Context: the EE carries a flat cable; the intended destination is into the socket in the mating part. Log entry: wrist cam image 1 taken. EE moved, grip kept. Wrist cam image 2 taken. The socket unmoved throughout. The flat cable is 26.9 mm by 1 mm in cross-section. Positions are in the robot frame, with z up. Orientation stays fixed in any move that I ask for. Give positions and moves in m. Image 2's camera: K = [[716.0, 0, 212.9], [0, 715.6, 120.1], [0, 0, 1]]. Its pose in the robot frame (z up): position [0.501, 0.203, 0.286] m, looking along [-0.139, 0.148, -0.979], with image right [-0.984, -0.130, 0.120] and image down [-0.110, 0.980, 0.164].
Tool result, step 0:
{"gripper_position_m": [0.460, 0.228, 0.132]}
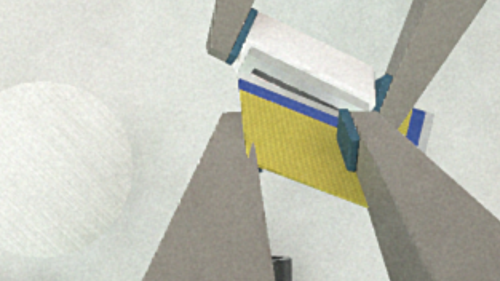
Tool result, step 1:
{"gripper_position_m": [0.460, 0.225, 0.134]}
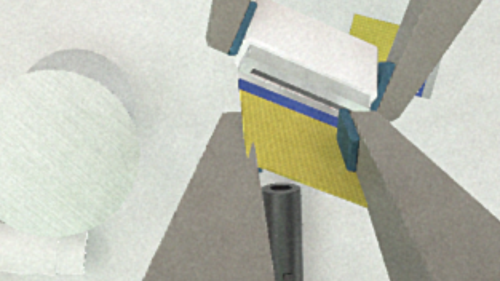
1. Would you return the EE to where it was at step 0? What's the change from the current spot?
[0.000, 0.003, -0.002]
